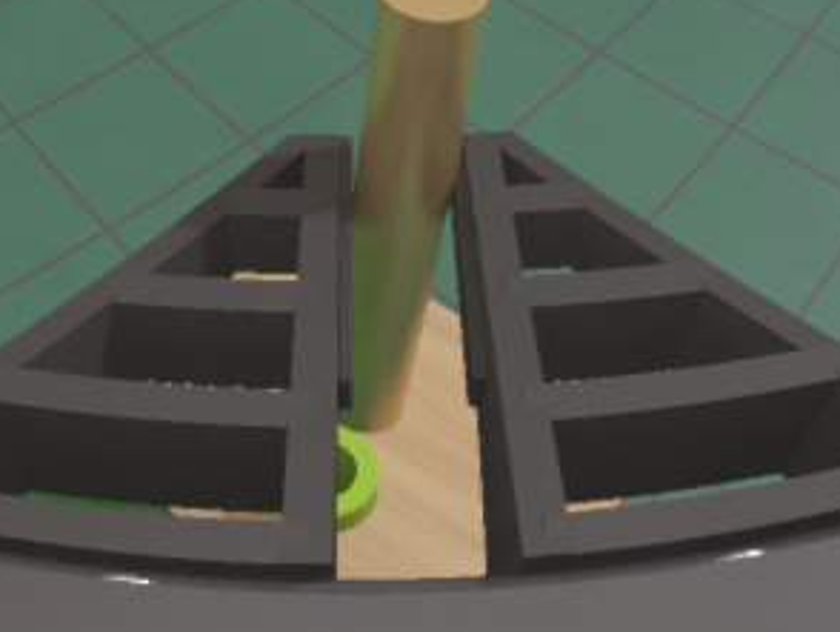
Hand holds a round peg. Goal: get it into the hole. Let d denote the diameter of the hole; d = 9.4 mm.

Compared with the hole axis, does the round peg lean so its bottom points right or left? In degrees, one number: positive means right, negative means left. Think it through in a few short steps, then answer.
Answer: Bottom at [365, 402]
50 mm back along its center line: [414, 118]
If it were straight, that would be at [370, 161]
The difference has a component of 46.8 px right
At about 11.46 px/mm, that's 46.8 / 11.46 = 4.1 mm
Its rear end leans asin(4.1 / 50) = 5° that way, so its bottom points left
Final answer: -5
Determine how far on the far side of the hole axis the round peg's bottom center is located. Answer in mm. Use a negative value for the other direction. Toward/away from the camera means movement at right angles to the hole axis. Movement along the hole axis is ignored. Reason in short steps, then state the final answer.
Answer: Bottom at [365, 402], hole at [322, 469]
Gap along the axis ≈ 26.1 mm
Pushed straight in, it lands at [364, 475]
Its miss has a component of 6.9 px toward the camera
Scale that way ≈ 6.16 px/mm
Offset = 6.9 / 6.16 = 1.1 mm
Final answer: -1.1
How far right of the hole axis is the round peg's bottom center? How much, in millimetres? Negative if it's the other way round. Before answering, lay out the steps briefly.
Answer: Bottom at [365, 402], hole at [322, 469]
Gap along the axis ≈ 26.1 mm
Pushed straight in, it lands at [364, 475]
Its miss has a component of 41.5 px right
Scale that way ≈ 7.35 px/mm
Offset = 41.5 / 7.35 = 5.6 mm
Final answer: +5.6
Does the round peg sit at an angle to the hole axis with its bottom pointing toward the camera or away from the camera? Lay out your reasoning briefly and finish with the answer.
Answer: If it were straight, the round peg would be seen about 25° from end-on
It's seen about 32° from end-on
Its rear end leans 32 - 25 = 7° away from the camera, so its bottom points toward the camera
Final answer: Toward
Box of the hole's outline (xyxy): [288, 441, 357, 498]
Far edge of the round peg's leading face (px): [364, 372]
